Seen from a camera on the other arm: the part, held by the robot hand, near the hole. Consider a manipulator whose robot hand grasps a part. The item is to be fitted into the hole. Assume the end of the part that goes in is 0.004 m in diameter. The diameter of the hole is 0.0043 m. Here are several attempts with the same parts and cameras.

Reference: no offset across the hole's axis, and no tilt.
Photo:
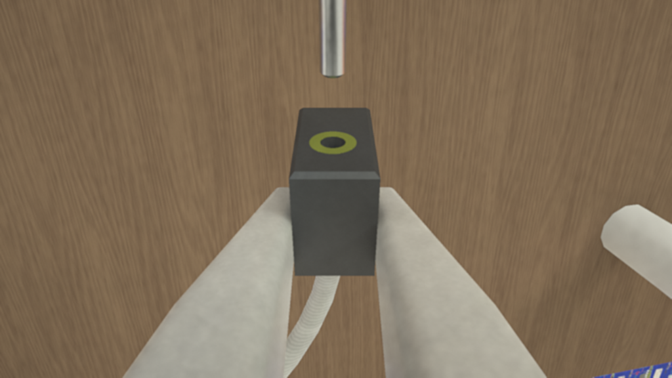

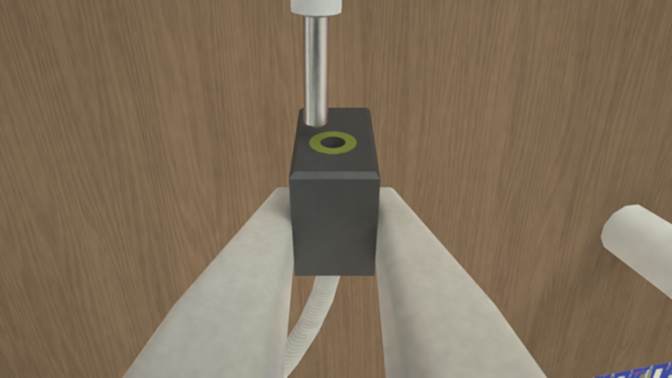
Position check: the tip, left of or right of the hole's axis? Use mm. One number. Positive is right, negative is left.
-3
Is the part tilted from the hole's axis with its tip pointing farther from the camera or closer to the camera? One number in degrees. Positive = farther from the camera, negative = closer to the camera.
-3
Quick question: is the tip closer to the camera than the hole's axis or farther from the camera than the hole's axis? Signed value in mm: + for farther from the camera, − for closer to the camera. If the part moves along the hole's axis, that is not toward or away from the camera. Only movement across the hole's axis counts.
2
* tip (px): [315, 124]
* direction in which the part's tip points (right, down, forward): [-0.02, 0.86, 0.51]

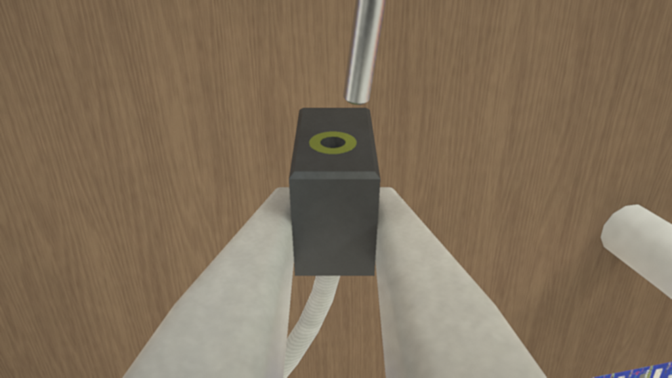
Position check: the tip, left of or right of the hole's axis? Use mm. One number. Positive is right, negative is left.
4
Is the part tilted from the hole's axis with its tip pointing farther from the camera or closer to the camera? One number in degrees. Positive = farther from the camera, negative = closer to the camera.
3
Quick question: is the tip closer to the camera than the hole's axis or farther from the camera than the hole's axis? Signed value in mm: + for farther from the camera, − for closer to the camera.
-4
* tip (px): [355, 100]
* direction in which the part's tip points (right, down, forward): [-0.11, 0.80, 0.60]

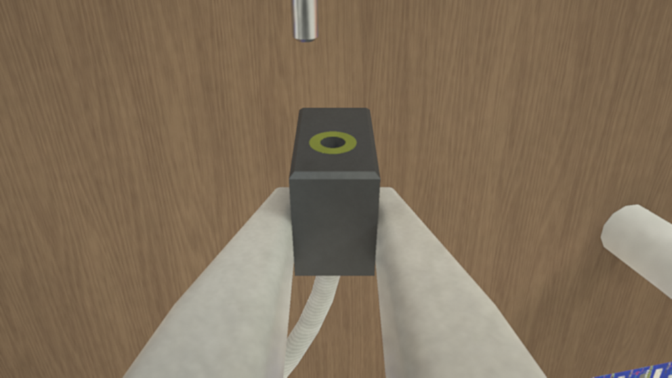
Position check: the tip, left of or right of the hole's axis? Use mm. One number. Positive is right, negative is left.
-4
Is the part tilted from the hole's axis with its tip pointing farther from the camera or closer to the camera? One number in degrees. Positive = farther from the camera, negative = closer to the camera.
0
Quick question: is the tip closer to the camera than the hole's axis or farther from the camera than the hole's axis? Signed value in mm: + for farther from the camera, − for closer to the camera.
2
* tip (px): [305, 39]
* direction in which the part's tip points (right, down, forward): [0.00, 0.84, 0.55]

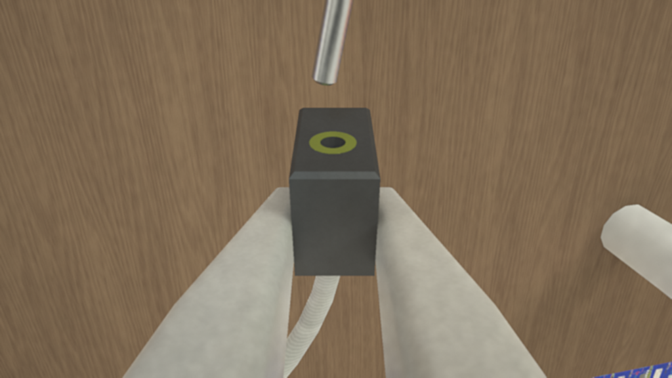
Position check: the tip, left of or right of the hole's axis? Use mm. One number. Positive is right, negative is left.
-1
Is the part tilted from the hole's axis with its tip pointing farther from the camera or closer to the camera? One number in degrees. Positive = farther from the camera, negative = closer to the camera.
0
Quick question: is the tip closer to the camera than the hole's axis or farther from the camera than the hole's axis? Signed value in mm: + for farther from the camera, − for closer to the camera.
0
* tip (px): [323, 82]
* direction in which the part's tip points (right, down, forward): [-0.19, 0.82, 0.53]

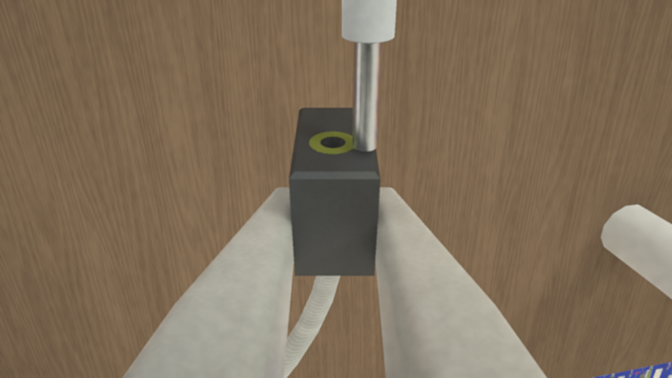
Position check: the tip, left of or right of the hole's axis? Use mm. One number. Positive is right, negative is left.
5
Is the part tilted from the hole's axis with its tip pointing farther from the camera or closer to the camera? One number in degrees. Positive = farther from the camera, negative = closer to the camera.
-1
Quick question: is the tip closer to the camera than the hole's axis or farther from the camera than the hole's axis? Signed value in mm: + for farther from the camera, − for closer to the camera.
-2
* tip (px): [364, 148]
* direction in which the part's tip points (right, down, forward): [0.01, 0.84, 0.54]

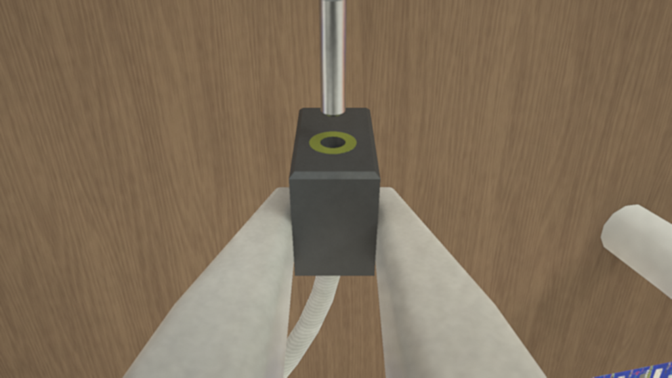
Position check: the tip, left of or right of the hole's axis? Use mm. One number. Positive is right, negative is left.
0
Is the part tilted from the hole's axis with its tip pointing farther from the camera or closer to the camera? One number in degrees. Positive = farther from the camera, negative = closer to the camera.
0
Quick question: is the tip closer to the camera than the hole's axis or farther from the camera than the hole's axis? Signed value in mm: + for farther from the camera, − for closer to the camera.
0
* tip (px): [333, 113]
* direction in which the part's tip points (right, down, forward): [0.00, 0.84, 0.55]
